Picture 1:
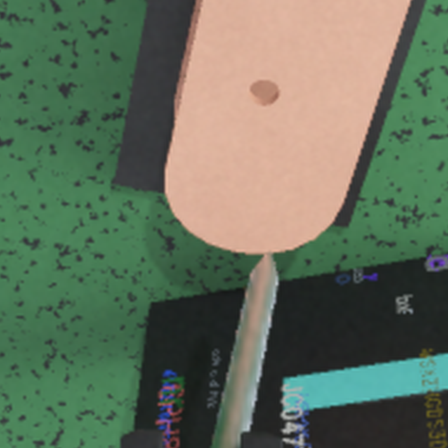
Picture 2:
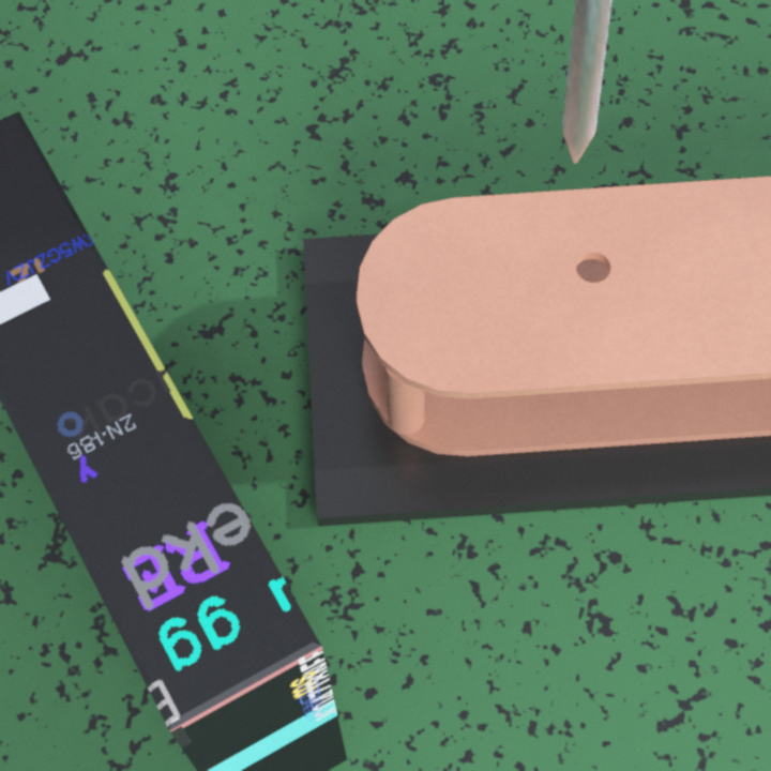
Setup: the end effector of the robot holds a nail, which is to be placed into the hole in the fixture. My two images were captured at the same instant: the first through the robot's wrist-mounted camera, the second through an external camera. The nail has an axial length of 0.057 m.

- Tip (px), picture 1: [269, 252]
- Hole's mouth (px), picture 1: [264, 92]
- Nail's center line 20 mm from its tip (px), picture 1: [247, 358]
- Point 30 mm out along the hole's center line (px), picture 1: [261, 220]
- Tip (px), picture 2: [575, 161]
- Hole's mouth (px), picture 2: [593, 267]
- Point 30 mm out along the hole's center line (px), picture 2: [618, 139]
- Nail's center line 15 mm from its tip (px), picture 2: [585, 68]
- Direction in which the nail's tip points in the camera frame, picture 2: [0.03, 0.52, 0.85]
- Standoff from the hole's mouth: 29.7 mm
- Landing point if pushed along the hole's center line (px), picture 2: [555, 285]
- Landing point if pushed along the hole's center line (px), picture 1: [271, 123]
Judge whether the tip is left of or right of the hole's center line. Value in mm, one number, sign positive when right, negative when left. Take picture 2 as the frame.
-4.3
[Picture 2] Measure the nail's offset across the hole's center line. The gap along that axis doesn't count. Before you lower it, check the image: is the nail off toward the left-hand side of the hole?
Yes
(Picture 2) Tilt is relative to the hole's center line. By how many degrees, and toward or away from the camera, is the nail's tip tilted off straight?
7 degrees, toward the camera.
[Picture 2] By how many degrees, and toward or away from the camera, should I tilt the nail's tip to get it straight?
7 degrees, away from the camera.
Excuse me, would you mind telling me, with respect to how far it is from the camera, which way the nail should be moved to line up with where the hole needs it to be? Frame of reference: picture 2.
Farther from the camera
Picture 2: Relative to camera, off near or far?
Near
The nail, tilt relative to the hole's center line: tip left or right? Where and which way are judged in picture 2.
Right
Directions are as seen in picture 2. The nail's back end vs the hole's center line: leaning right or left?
Left
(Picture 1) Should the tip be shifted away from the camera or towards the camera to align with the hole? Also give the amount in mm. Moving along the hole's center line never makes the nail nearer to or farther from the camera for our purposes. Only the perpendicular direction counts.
5.4 mm towards
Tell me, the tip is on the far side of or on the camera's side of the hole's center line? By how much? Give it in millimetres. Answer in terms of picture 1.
5.4 mm to the far side
